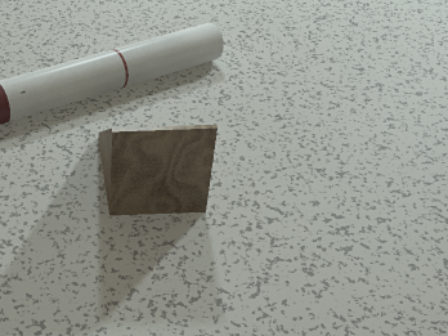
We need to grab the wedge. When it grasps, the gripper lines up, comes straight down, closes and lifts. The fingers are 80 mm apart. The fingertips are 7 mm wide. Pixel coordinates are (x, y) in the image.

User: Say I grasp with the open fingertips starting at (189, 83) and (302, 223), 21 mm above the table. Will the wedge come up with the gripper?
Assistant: No.
